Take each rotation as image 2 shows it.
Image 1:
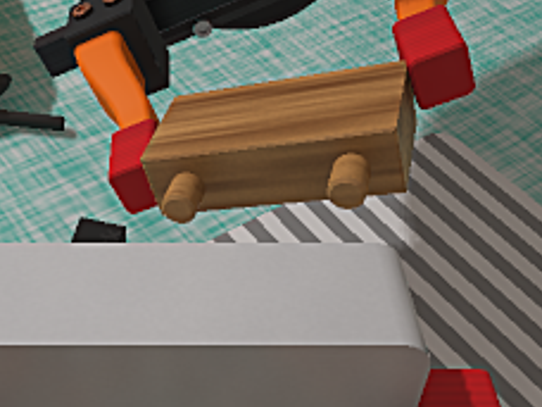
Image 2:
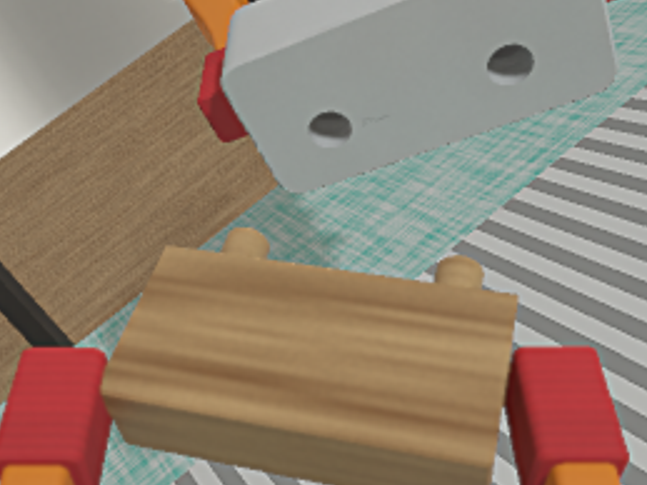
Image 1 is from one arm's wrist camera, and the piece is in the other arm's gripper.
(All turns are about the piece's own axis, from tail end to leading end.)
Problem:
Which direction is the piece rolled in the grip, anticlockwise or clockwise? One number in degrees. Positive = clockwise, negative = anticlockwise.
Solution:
-6
